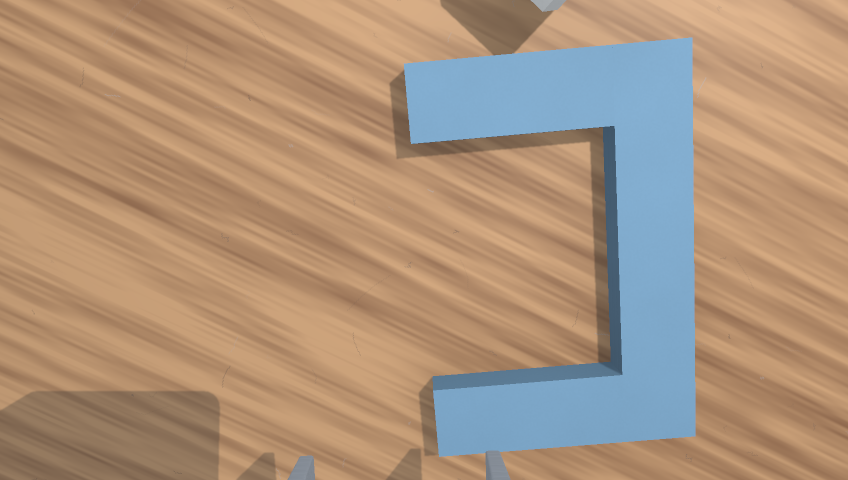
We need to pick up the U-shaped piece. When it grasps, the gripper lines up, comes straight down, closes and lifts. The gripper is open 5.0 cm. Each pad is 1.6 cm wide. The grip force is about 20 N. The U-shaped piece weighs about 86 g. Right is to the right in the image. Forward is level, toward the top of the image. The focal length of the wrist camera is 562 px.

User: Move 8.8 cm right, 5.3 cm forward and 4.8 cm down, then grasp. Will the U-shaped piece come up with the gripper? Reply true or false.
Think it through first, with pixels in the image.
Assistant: Open fingertips: (579, 267) and (717, 263)
Their height above the table: 0.7 cm
Way in: clear.
The fingers overlap it by 0.5 cm from their tips.
Width at the pads: 2.6 cm
Once gripped, the pads press on it head-on.
Weight: about 86 g
Center of mass: (583, 254), 2.4 cm horizontally from the middle of where it's gripped
The pads can hold that.
Answer: true

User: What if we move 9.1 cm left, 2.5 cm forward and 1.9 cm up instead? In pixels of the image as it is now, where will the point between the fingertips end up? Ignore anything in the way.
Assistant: (35, 431)
